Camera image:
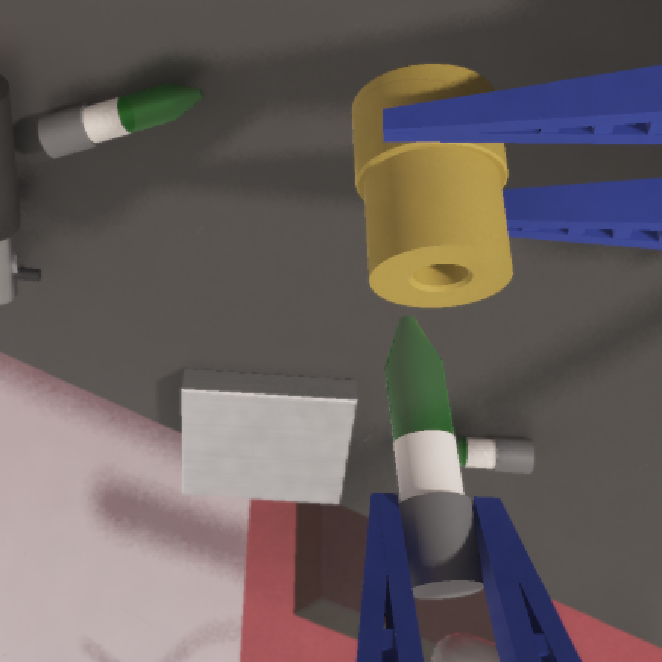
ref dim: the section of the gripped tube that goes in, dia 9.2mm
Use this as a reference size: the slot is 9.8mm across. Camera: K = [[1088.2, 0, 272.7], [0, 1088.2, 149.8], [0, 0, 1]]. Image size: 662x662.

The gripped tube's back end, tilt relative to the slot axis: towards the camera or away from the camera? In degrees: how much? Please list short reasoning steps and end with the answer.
If it were straight, the gripped tube would be seen about 67° from end-on
It's seen about 65° from end-on
Its back end leans 67 - 65 = 2° towards the camera, so its tip points away from the camera
Answer: Towards, 2 degrees
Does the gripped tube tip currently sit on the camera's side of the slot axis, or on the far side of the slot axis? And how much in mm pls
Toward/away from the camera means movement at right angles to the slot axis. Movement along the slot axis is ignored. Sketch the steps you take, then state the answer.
Tip at [406, 318], slot at [440, 278]
Gap along the axis ≈ 12.0 mm
Pushed straight in, it lands at [401, 252]
Its miss has a component of 28.3 px towards the camera
Scale that way ≈ 2.56 px/mm
Offset = 28.3 / 2.56 = 11.1 mm
Answer: Camera's side, 11.1 mm
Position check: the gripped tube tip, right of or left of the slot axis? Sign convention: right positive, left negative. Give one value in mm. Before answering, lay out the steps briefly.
Tip at [406, 318], slot at [440, 278]
Gap along the axis ≈ 12.0 mm
Pushed straight in, it lands at [401, 252]
Its miss has a component of 36.5 px left
Scale that way ≈ 5.85 px/mm
Offset = 36.5 / 5.85 = 6.2 mm
Answer: -6.2
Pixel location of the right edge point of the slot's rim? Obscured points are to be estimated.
[468, 276]
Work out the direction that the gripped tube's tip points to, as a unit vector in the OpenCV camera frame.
[-0.06, -0.82, 0.57]
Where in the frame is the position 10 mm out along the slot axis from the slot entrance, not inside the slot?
[445, 331]
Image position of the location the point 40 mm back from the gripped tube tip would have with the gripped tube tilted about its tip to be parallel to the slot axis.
[426, 578]
